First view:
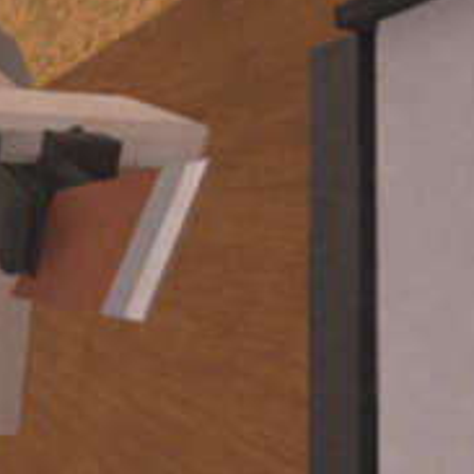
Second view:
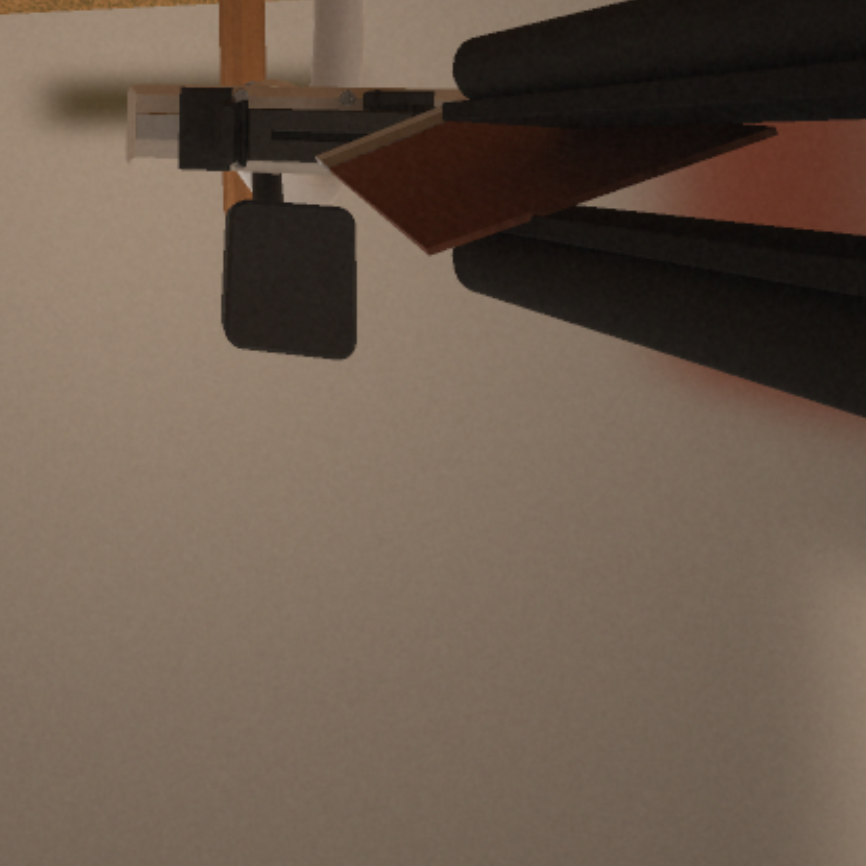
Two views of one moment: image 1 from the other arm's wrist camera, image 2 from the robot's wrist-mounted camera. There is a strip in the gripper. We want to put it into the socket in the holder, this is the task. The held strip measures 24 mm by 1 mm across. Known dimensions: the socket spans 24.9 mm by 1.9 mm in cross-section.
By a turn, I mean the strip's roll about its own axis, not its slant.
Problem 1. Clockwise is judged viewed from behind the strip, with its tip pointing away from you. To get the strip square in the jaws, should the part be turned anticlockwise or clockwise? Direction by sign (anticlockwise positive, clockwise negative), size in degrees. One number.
-25

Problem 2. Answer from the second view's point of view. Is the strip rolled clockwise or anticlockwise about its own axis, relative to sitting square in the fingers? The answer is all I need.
Anticlockwise

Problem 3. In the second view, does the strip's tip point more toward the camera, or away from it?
Away
